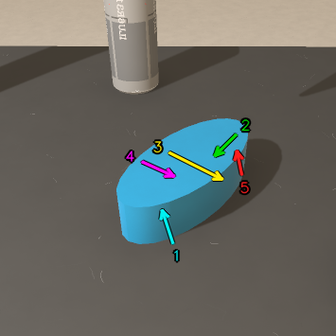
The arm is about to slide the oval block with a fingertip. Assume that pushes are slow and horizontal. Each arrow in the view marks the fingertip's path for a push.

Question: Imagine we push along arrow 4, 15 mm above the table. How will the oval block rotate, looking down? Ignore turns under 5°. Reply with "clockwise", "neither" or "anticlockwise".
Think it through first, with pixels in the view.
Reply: The push goes from (142, 162) to (173, 175).
In the view, it goes mostly right.
The center of mass is at (186, 176). Projected to the push's height, it's at (186, 181).
The push's line passes through the center of mass.
Pushing right, through the center of mass, slides it with almost no turn.
Answer: neither
